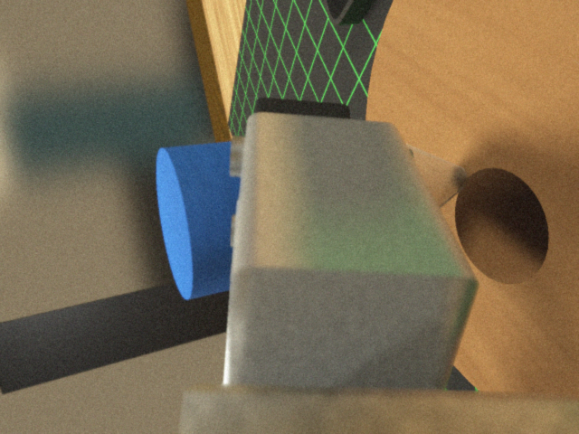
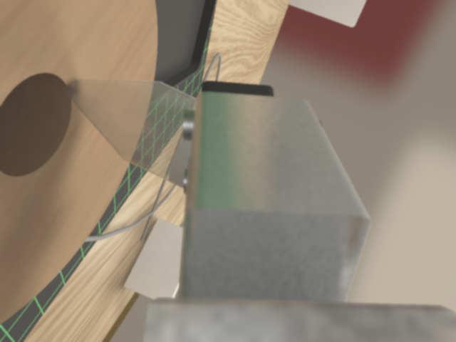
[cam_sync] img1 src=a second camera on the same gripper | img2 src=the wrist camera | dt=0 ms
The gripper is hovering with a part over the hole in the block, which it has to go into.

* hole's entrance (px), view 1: [496, 226]
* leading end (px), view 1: [458, 177]
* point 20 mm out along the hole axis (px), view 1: [422, 244]
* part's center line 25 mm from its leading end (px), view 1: [373, 191]
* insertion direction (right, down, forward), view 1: [0.93, -0.19, 0.33]
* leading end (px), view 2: [74, 88]
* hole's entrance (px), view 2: [36, 126]
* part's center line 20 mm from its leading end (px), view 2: [142, 120]
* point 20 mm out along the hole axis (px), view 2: [110, 156]
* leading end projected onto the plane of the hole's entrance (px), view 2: [73, 87]
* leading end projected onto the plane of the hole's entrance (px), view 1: [459, 177]

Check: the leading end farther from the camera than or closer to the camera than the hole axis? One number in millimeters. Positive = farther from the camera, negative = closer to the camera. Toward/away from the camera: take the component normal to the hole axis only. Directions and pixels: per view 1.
7.6

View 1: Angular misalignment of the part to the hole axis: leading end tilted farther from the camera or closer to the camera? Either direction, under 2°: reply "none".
farther

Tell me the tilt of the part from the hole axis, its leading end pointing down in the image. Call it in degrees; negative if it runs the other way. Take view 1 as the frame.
1
